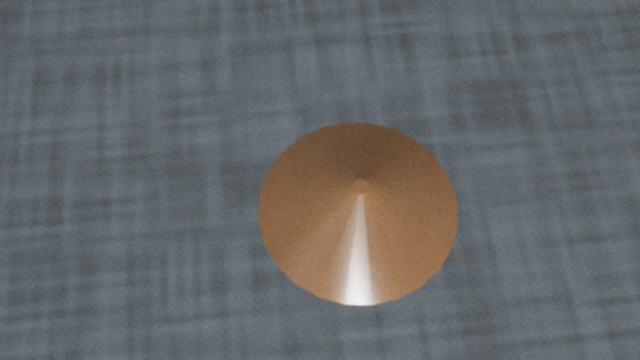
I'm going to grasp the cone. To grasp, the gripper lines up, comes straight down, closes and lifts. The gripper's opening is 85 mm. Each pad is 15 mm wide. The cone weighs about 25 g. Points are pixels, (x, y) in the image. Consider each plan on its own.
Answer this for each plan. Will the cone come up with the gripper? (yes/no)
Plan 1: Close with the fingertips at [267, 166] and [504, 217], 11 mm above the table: no
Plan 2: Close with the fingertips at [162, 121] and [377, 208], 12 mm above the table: no
